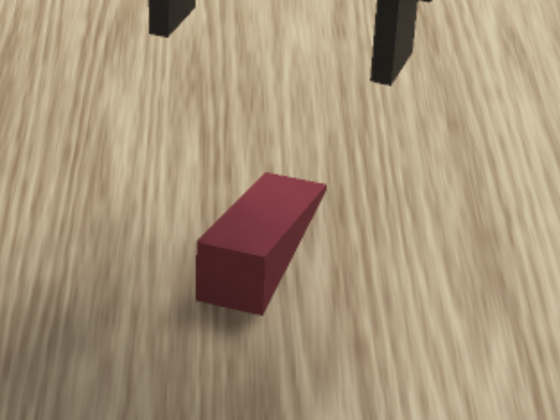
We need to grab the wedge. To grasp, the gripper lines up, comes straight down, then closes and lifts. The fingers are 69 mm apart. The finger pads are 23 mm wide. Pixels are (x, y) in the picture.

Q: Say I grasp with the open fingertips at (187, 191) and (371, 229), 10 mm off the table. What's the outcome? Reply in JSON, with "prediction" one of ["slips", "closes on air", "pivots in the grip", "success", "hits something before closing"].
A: {"prediction": "success"}
